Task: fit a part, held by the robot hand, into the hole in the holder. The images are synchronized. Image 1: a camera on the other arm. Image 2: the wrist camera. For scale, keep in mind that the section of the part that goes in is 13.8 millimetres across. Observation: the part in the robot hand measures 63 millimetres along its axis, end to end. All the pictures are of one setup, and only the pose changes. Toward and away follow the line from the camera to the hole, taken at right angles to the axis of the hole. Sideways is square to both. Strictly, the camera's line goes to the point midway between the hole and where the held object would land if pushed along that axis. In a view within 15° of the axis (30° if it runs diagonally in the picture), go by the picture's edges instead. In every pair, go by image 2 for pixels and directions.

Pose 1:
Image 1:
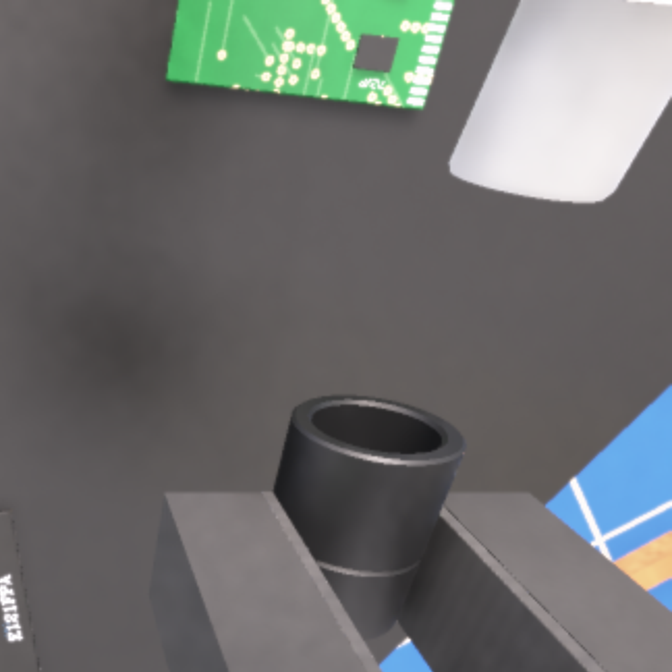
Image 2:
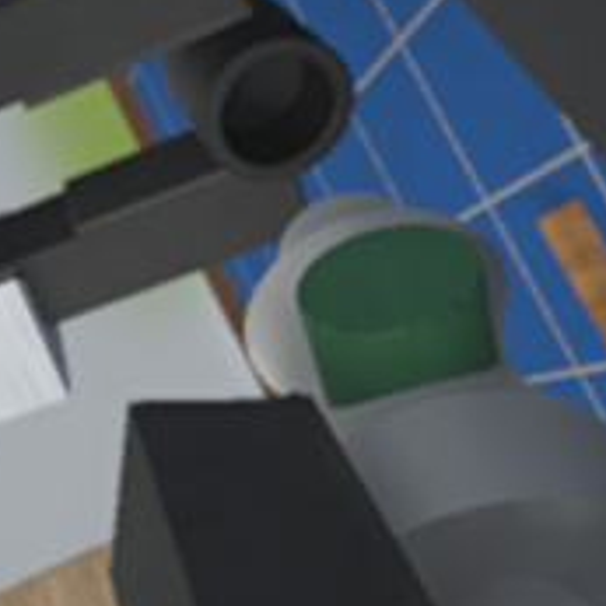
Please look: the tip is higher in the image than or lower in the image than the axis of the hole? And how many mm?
6.0 mm lower
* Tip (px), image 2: [343, 244]

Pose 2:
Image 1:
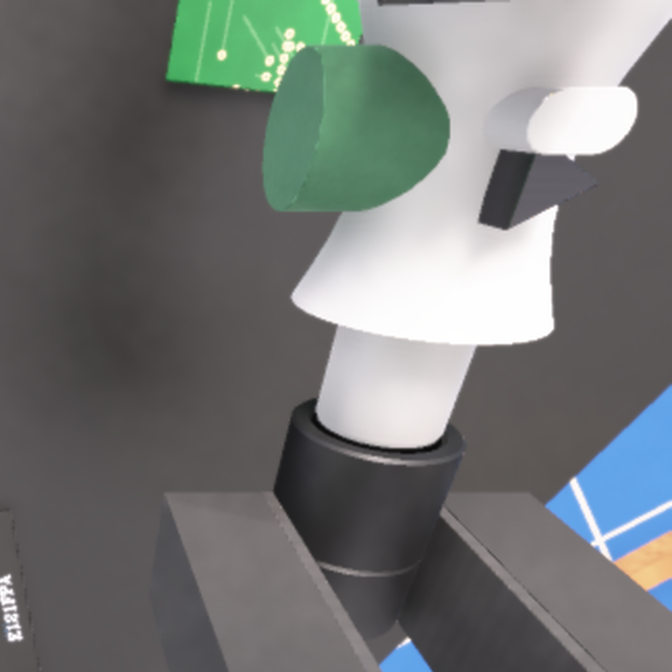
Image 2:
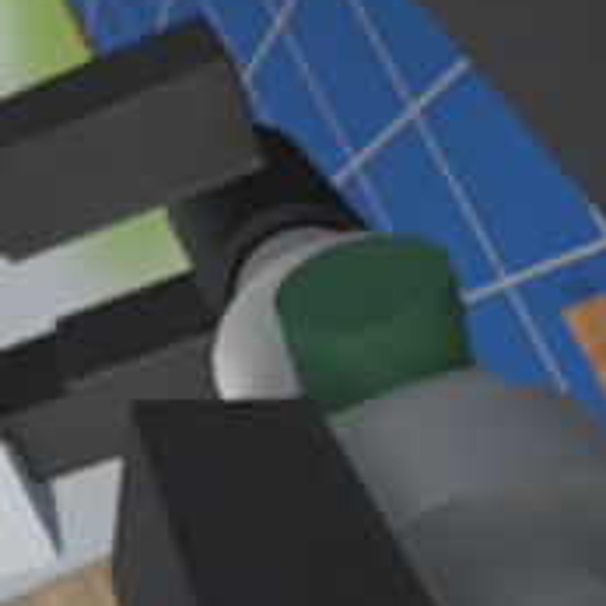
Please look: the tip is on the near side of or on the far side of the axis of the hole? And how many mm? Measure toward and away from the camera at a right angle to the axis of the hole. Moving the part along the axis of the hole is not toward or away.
0.0 mm
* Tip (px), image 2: [296, 282]

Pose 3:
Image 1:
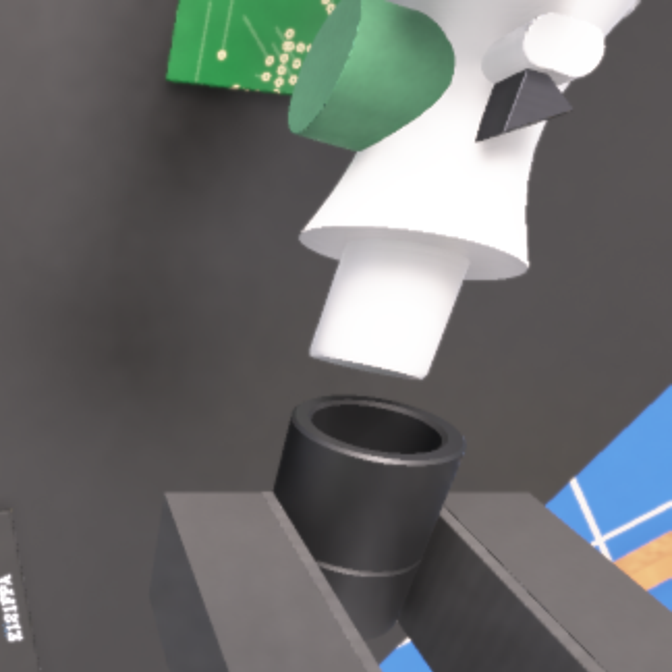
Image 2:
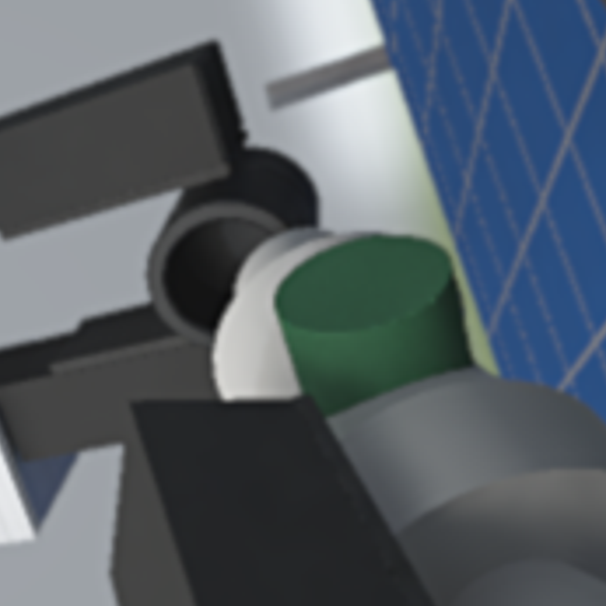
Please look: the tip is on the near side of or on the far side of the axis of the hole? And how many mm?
2.9 mm to the near side
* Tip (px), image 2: [296, 282]
